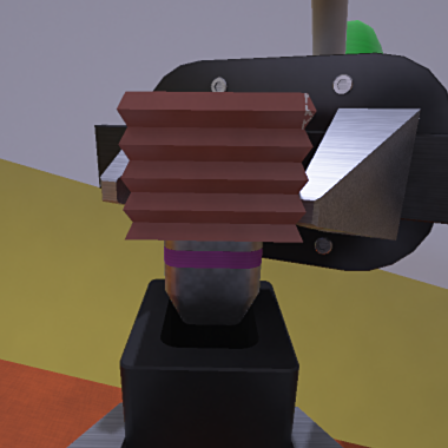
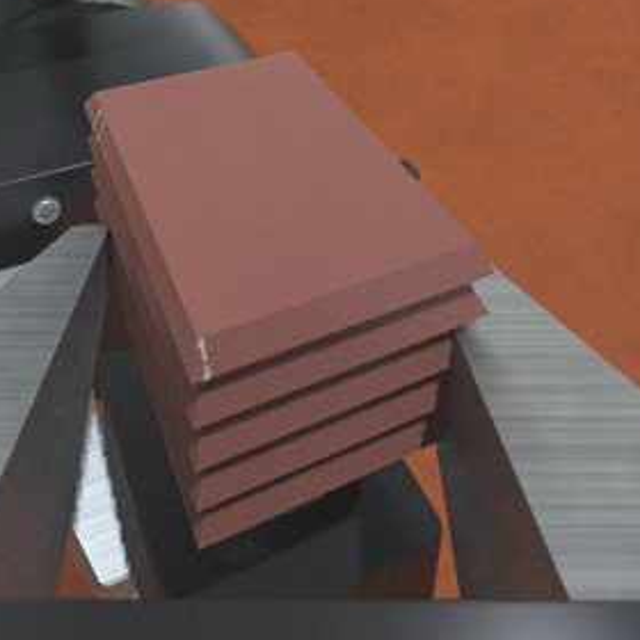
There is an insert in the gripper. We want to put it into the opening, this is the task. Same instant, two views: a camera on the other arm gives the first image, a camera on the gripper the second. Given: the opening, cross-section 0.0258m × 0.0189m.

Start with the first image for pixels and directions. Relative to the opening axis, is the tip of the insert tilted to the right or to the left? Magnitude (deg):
0°
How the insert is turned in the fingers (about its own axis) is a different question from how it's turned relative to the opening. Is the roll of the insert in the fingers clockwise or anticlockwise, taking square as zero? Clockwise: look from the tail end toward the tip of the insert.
anticlockwise
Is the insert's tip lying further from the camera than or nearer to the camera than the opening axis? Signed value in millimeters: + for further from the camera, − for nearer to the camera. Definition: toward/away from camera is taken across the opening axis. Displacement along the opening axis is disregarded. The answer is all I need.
2.3
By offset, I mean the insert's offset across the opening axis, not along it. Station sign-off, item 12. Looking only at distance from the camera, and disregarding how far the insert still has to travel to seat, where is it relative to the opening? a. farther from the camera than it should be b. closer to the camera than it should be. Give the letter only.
a
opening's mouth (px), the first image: (209, 314)
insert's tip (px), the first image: (211, 305)
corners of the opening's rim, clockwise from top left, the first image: (171, 288), (249, 289), (261, 349), (157, 347)
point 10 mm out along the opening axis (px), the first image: (210, 271)
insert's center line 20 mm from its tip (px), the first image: (213, 216)
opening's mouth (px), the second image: (253, 434)
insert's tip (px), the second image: (257, 448)
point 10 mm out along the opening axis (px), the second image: (253, 376)
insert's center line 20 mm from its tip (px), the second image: (257, 323)
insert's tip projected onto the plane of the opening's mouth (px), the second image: (257, 453)
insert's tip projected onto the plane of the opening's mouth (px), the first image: (211, 309)
